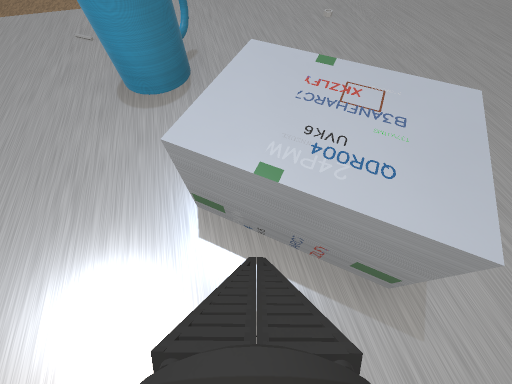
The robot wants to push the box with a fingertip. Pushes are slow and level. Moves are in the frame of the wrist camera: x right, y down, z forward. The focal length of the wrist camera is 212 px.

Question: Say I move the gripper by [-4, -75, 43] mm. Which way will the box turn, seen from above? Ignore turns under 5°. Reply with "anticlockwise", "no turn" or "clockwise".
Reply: clockwise
